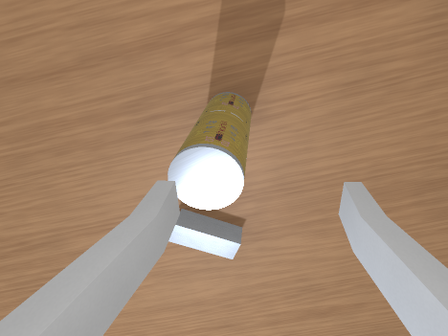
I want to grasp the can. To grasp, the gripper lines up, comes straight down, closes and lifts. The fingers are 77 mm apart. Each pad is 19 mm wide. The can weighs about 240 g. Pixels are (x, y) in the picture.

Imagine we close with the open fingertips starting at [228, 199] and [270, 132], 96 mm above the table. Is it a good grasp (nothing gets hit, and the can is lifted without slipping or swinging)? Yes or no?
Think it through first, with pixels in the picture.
Way in: clear.
The fingers overlap it by 38 mm from their tips.
They only catch its edge, so the first finger pushes it aside.
Answer: No
